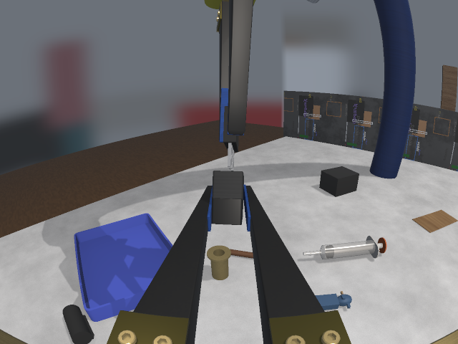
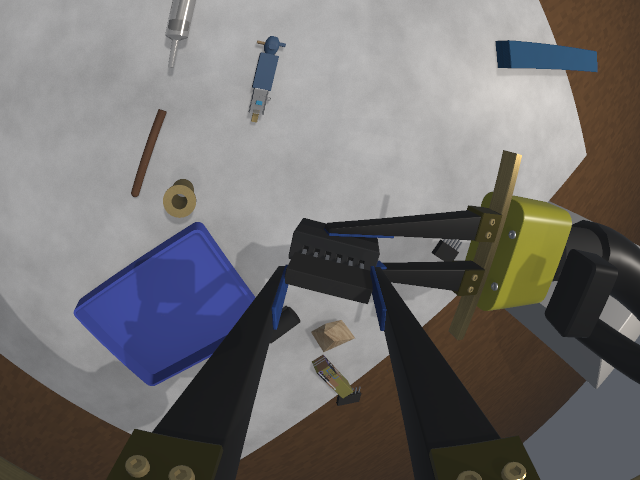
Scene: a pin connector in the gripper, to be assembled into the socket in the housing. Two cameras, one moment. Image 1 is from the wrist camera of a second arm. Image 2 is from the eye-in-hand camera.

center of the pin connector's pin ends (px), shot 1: (230, 169)
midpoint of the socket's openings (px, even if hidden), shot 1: (230, 174)
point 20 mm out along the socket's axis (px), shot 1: (231, 136)
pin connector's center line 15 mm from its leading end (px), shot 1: (231, 140)
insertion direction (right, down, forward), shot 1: [-0.03, 1.00, -0.08]
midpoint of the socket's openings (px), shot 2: (333, 255)
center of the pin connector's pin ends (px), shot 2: (333, 258)
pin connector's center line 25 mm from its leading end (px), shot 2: (328, 282)
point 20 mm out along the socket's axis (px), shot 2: (329, 273)
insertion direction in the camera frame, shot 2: [0.12, -0.30, 0.95]
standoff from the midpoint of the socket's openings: 3 mm
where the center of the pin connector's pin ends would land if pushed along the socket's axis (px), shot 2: (333, 255)
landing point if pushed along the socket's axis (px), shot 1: (230, 173)

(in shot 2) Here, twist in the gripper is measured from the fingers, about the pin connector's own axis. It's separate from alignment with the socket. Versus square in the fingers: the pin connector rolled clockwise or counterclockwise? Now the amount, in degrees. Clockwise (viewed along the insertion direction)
clockwise, 13°

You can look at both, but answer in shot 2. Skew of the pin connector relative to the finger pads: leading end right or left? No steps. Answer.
right

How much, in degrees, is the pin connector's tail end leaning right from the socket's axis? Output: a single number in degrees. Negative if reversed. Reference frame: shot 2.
1
